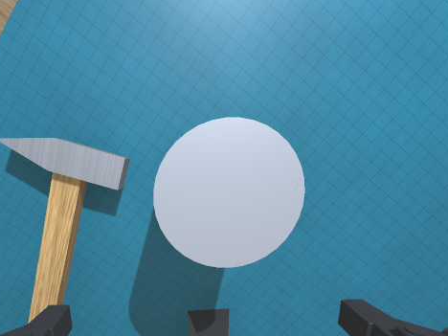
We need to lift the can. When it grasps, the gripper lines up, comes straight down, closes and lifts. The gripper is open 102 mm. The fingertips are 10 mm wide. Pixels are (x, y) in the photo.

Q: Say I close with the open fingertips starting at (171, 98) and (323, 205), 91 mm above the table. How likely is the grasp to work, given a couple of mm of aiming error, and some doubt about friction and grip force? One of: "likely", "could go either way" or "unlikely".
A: could go either way
